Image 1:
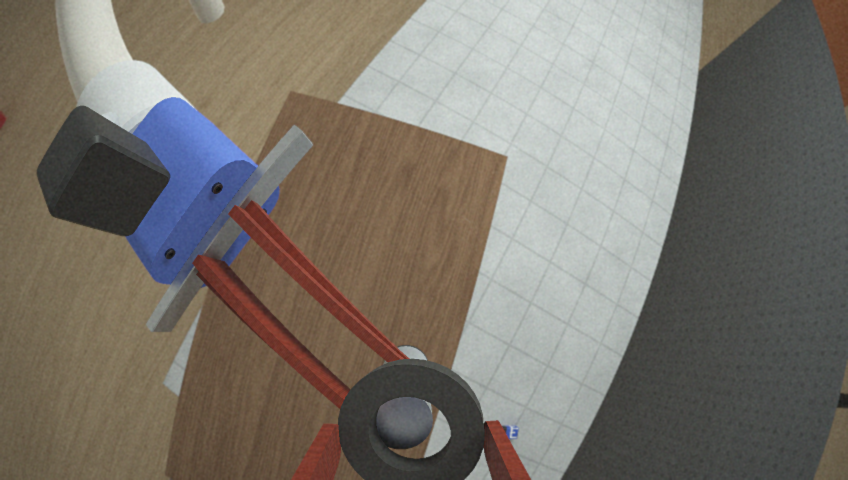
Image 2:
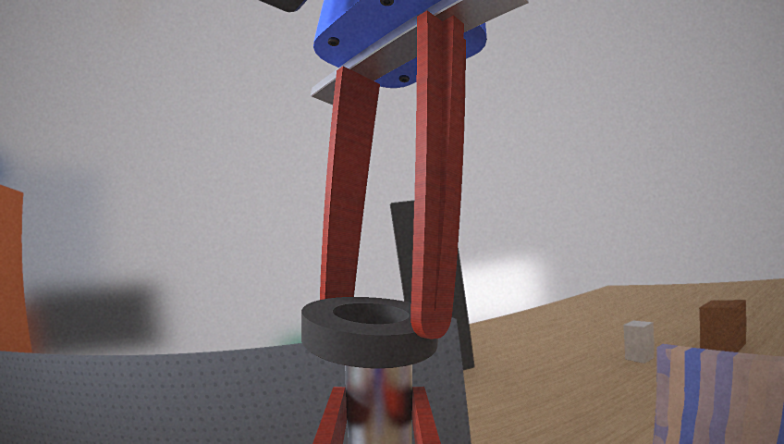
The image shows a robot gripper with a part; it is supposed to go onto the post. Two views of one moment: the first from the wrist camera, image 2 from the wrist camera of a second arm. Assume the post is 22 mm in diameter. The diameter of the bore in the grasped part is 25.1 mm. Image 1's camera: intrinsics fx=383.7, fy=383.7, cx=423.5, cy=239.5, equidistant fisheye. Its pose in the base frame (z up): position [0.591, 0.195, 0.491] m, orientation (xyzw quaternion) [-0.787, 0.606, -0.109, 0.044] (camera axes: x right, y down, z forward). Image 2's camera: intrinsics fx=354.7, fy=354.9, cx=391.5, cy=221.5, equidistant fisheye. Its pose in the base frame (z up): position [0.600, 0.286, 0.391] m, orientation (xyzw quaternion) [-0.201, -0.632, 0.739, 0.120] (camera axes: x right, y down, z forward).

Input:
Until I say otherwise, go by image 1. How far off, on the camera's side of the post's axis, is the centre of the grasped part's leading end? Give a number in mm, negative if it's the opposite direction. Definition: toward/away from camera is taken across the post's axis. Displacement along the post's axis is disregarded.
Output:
0.4
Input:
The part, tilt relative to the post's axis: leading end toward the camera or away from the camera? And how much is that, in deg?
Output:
1 deg away
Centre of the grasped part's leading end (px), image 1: [413, 424]
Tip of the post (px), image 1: [400, 420]
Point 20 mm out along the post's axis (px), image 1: [397, 444]
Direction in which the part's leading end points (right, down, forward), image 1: [0.12, 0.13, 0.98]
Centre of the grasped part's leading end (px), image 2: [369, 341]
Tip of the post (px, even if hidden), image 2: [378, 354]
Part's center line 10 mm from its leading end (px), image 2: [370, 312]
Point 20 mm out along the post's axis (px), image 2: [377, 294]
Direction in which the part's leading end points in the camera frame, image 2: [-0.06, 1.00, 0.01]
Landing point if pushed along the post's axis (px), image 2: [369, 351]
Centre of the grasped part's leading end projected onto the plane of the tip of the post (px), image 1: [413, 420]
